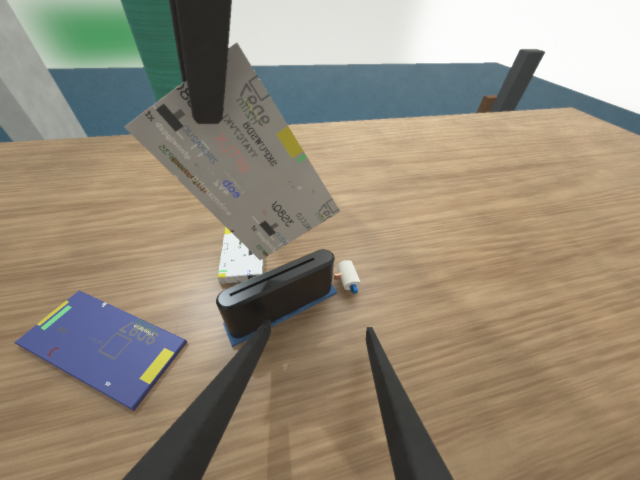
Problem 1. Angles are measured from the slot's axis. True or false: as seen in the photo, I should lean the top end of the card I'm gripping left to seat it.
False
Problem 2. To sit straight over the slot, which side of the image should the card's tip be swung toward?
Left
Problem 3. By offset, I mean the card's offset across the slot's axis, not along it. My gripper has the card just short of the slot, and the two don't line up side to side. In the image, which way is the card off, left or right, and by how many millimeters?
Right, 15.7 mm
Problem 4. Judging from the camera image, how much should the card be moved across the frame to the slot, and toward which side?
15.7 mm toward the left
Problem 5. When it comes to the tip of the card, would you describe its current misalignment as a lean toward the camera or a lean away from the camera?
Toward
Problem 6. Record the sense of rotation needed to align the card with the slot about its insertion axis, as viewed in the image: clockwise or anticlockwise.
anticlockwise
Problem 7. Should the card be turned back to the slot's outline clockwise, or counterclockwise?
counterclockwise
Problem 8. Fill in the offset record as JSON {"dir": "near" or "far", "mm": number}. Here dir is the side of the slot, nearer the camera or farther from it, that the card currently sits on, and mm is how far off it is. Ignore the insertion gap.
{"dir": "far", "mm": 7.9}
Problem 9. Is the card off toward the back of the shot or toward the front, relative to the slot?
Toward the back
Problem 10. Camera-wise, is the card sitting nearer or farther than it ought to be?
farther
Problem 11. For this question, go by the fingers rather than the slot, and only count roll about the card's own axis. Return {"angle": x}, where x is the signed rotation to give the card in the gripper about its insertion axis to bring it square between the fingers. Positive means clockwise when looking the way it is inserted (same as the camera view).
{"angle": -5.2}
